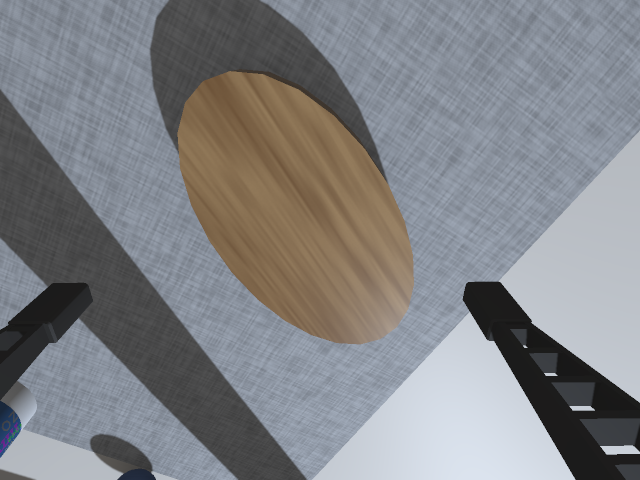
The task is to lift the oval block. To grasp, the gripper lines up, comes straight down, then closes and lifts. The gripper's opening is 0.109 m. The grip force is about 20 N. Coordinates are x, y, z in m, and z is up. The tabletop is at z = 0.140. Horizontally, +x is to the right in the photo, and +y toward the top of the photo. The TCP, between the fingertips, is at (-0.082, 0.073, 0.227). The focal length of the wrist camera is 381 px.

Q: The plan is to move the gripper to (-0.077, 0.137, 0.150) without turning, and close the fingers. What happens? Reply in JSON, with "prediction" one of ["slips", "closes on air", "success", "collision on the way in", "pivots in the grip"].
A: {"prediction": "closes on air"}

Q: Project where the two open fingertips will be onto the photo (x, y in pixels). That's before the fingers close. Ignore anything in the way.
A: (162, 49) and (434, 51)

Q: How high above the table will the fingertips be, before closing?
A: 0.010 m

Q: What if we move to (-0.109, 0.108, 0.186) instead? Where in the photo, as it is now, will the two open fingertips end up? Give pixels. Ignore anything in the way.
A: (50, 142) and (363, 144)

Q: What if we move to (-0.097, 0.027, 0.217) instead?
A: (99, 382) and (395, 380)
